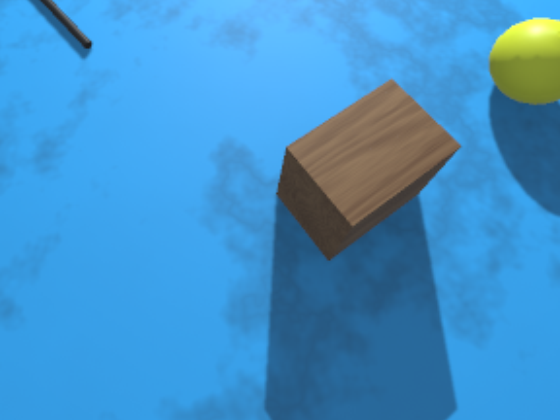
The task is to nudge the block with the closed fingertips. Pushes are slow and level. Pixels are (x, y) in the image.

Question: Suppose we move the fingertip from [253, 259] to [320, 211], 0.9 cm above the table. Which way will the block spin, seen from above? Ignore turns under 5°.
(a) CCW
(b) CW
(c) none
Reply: c
